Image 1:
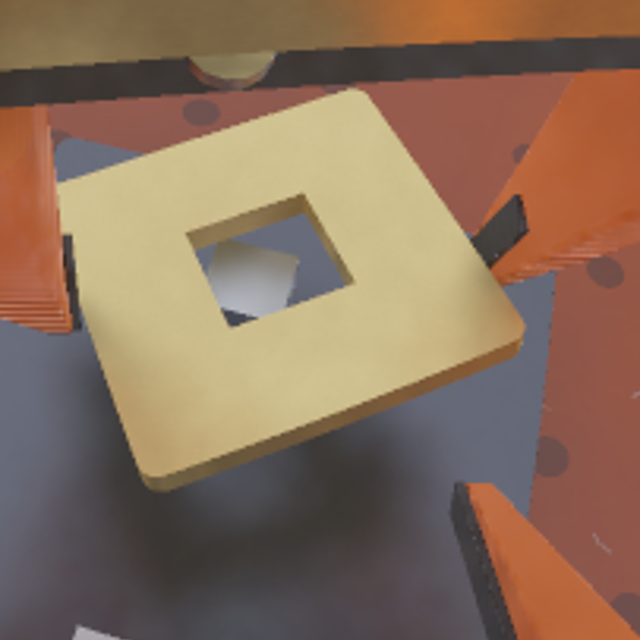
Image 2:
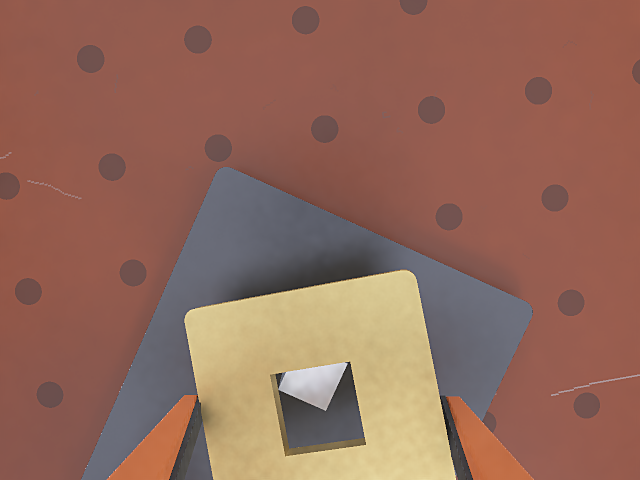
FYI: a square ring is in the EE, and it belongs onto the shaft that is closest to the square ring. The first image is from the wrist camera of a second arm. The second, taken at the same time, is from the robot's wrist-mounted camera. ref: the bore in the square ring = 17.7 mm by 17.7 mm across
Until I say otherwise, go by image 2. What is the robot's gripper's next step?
Tilt the square ring's rear end 8.3° right and 3.2° farther from the camera, pivoting on its leading end. Turn it 35.6° clockwise, as seen from its rear end. Move the square ring 1.9 mm left and 4.0 mm closer to the camera. Then slide it straight on.

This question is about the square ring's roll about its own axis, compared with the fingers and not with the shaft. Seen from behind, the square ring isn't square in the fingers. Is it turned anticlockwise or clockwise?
anticlockwise

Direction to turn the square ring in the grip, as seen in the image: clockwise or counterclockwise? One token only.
clockwise
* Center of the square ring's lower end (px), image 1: [270, 276]
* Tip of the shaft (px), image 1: [249, 278]
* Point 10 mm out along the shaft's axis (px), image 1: [254, 236]
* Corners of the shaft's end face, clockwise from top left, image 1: [219, 237], [299, 256], [280, 323], [196, 301]
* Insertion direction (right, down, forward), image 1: [-0.03, 0.65, 0.76]
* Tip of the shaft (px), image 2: [312, 376]
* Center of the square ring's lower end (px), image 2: [320, 403]
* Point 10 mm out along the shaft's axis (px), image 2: [311, 391]
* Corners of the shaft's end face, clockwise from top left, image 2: [299, 342], [347, 363], [325, 410], [278, 389]
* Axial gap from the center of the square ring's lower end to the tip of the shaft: 5.8 mm
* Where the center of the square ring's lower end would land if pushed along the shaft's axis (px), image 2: [320, 394]
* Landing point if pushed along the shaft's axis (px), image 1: [266, 300]

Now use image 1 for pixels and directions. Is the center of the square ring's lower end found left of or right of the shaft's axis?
Right

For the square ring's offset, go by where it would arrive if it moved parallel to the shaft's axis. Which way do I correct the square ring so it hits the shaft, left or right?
left
